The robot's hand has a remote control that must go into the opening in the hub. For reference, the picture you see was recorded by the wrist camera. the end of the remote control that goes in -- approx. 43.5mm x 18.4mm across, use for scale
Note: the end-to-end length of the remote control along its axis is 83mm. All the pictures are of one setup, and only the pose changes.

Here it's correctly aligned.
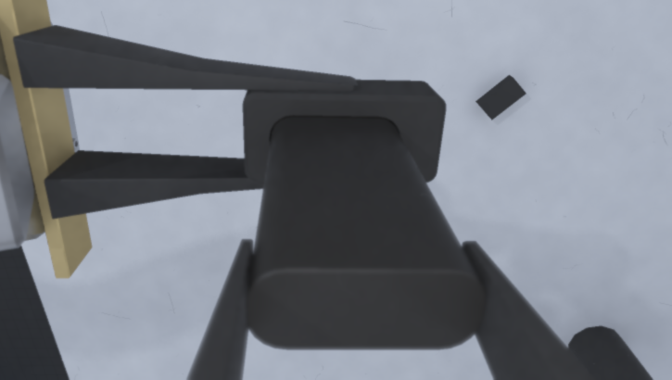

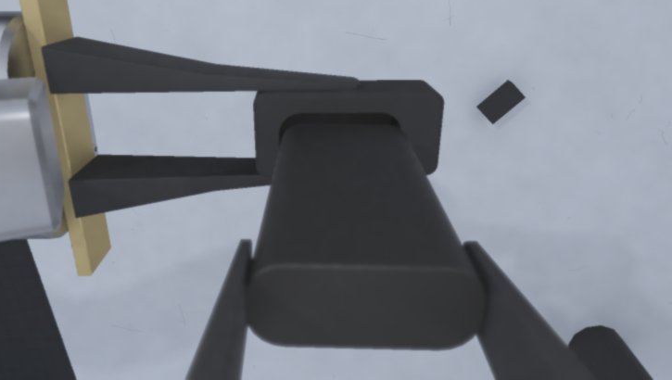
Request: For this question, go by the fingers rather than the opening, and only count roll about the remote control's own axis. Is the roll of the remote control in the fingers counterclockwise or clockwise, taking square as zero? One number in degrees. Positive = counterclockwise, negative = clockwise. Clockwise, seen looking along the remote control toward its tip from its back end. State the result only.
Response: +1
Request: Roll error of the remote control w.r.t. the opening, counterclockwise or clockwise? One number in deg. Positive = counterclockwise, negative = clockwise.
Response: -1
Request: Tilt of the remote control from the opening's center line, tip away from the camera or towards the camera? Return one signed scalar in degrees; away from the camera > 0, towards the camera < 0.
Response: +1
